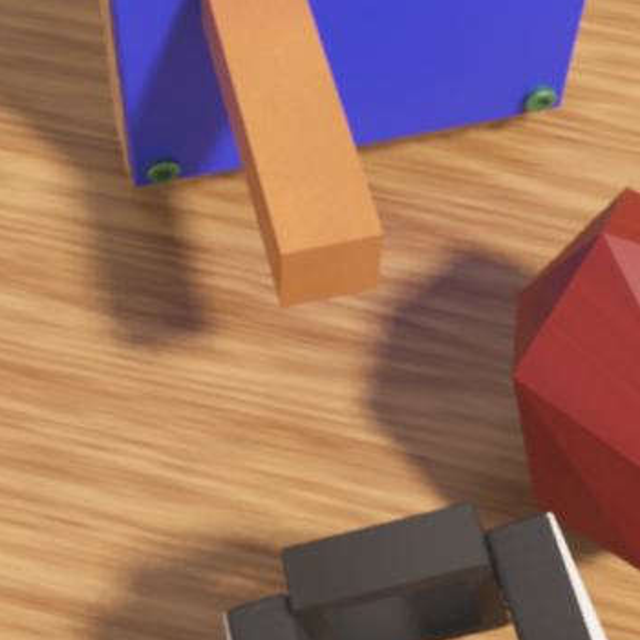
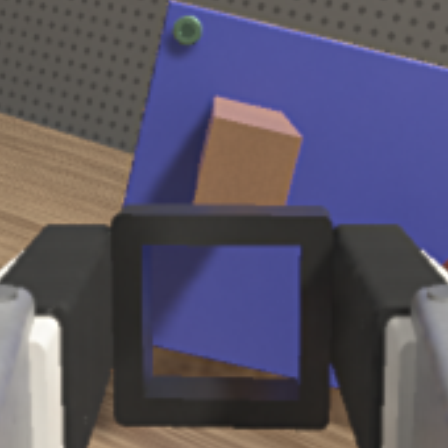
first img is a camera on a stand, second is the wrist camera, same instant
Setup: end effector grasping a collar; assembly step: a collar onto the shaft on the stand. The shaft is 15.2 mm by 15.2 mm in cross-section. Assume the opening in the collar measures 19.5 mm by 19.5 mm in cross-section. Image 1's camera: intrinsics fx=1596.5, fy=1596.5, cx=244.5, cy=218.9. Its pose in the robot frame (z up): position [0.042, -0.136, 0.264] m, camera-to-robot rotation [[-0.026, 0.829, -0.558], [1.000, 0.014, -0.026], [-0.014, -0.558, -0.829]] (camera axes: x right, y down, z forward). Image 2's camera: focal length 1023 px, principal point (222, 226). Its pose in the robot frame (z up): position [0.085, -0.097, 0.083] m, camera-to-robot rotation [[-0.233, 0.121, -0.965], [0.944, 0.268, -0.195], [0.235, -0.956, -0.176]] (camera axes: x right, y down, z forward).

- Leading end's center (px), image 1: (392, 558)
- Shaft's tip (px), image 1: (330, 271)
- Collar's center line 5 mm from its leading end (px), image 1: (399, 591)
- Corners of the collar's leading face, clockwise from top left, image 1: (277, 548), (473, 499), (497, 567), (319, 610)
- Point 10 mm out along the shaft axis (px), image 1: (348, 329)
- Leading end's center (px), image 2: (225, 306)
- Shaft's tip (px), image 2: (247, 170)
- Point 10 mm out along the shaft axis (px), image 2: (249, 178)
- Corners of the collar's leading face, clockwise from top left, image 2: (121, 203), (330, 205), (326, 406), (124, 402)
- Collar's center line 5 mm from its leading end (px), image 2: (222, 315)
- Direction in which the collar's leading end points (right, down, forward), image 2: [0.06, -0.17, 0.98]
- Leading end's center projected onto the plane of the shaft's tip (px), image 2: (223, 245)
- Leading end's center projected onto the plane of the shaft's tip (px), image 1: (322, 318)

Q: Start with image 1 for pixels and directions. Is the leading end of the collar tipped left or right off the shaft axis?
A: Right

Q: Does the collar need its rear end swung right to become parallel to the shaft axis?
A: Yes

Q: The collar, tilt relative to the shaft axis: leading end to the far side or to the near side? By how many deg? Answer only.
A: Far side, 1 deg

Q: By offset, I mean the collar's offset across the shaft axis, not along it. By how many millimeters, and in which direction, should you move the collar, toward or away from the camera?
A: 13 mm toward the camera

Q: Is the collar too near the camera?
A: No

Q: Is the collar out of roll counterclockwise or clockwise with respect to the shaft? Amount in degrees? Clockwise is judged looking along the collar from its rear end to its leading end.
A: Counterclockwise, 14 deg

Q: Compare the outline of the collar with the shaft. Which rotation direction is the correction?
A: Clockwise
